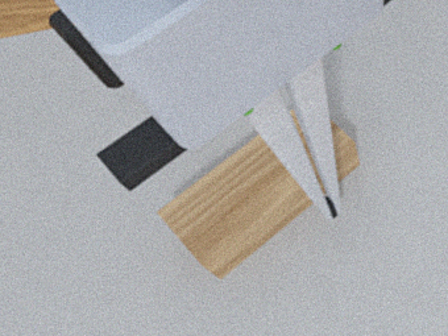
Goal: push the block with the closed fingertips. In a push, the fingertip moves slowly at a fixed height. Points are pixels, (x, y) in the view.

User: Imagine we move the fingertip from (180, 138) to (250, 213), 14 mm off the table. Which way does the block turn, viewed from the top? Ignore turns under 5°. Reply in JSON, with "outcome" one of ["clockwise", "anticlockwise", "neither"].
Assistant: {"outcome": "anticlockwise"}
